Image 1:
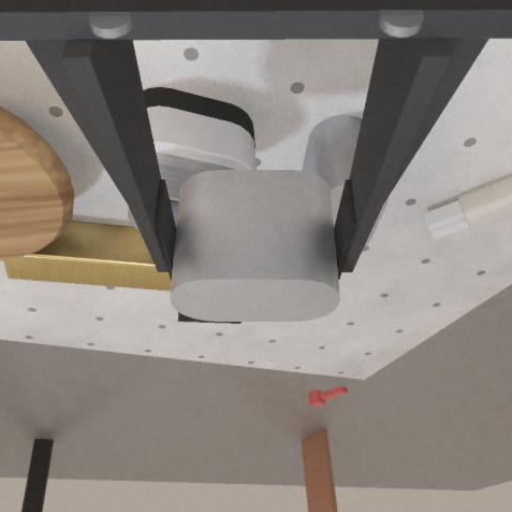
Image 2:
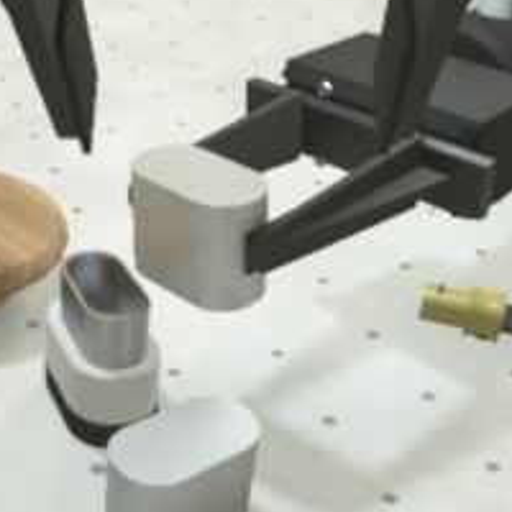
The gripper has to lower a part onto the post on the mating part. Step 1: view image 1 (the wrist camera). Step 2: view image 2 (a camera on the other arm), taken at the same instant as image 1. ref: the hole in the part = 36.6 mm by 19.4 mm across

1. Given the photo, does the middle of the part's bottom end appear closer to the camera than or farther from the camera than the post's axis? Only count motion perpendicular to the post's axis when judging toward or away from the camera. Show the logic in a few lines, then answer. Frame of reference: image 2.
Image 2: leading end at x=198, y=276, post at x=104, y=283
Image 1: leading end at x=255, y=197, post at x=188, y=221
Let g be the gap along the axis, d the offset away from image 2's camera, and s the offset to the right in image 2
s ≈ 25.3 mm
In image 2 it looks 2.9 mm out along the axis: 0.84 g + 0.54 d - 0.03 s = 2.9
In image 1 it looks -6.9 mm out along the axis: 0.79 g - 0.38 d - 0.49 s = -6.9
Solving: g = 5.8 mm, d = -2.3 mm
Answer: closer
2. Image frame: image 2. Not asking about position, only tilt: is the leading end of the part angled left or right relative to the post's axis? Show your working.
Leading end at x=198, y=276
30 mm back along its center line: x=198, y=176
If it were straight, that would be at x=208, y=177
The difference has a component of 9.4 px left
At about 3.91 px/mm, that's 9.4 / 3.91 = 2.4 mm
Its back end leans asin(2.4 / 30) = 5° that way, so its leading end points right
Answer: right
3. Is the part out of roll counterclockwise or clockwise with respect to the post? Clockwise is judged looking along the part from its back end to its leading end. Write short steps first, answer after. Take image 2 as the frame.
Across its leading end, its midline runs from x=168, y=292 to x=227, y=261
Matched to the post, that would run from x=159, y=285 to x=236, y=267
So it's rolled about 20° counterclockwise
Answer: counterclockwise
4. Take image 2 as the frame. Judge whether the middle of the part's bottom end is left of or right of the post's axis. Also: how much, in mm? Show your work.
Leading end at x=198, y=276, post at x=104, y=283
Gap along the axis ≈ 5.8 mm
Pushed straight on, it lands at x=196, y=294
Its miss has a component of 93.1 px right
Scale that way ≈ 3.68 px/mm
Offset = 93.1 / 3.68 = 25.3 mm
Answer: 25.3 mm right
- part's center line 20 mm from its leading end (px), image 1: x=254, y=262
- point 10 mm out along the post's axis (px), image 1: x=188, y=248
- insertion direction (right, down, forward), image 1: [-0.05, -0.83, 0.56]
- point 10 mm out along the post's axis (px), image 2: x=105, y=251
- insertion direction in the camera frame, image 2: [-0.09, 0.92, 0.39]
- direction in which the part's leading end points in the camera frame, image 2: [-0.01, 0.92, 0.39]
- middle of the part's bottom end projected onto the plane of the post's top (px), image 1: x=253, y=180
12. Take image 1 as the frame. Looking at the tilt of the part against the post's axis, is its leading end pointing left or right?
right
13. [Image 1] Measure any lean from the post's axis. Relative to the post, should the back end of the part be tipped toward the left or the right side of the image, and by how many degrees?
Toward the right side, 3 degrees
